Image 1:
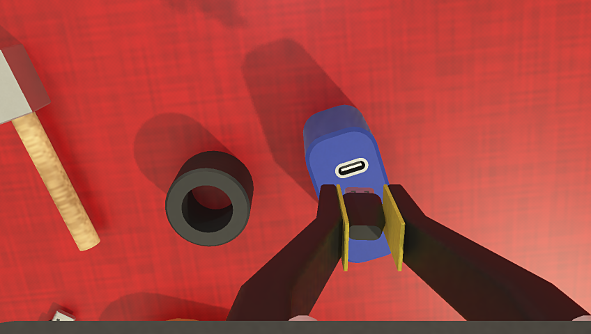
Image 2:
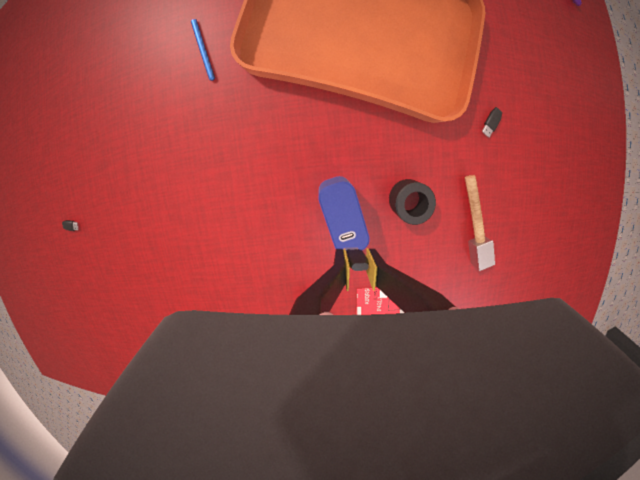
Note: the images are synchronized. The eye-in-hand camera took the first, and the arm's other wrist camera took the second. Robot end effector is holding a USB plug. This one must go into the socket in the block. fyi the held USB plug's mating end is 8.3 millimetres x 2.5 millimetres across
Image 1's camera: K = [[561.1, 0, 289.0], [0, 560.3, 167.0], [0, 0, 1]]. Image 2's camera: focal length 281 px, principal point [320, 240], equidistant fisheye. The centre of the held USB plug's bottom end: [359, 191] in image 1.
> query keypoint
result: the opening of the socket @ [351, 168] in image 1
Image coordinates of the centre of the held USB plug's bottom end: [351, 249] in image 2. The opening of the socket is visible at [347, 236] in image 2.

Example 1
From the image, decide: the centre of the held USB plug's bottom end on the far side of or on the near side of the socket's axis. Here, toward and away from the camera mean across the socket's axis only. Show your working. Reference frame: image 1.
Image 1: tip at [359, 191], socket at [351, 168]
Image 2: tip at [351, 249], socket at [347, 236]
Let g be the gap along the axis, d the offset away from image 1's camera, and s the offset to the right in image 1
s ≈ 0.0 mm
In image 1 it looks 6.8 mm out along the axis: 0.34 g + 0.94 d = 6.8
In image 2 it looks 7.6 mm out along the axis: 0.33 g - 0.95 d + 0.02 s = 7.6
Solving: g = 21.5 mm, d = -0.5 mm
=> Near side
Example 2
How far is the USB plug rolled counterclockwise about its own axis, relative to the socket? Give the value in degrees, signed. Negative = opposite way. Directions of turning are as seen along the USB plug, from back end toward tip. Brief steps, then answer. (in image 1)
Across its tip, its midline runs from [344, 190] to [373, 191]
Matched to the socket, that would run from [345, 195] to [373, 187]
So it's rolled about 19° clockwise
=> -19
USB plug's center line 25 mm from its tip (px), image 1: [364, 231]
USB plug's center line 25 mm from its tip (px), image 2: [360, 266]
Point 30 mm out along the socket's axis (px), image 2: [352, 253]
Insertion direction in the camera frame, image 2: [0.00, -0.32, 0.95]
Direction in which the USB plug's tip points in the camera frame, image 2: [-0.07, -0.30, 0.95]
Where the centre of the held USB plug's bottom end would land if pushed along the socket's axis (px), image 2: [347, 237]
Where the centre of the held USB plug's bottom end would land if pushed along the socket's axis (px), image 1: [351, 166]
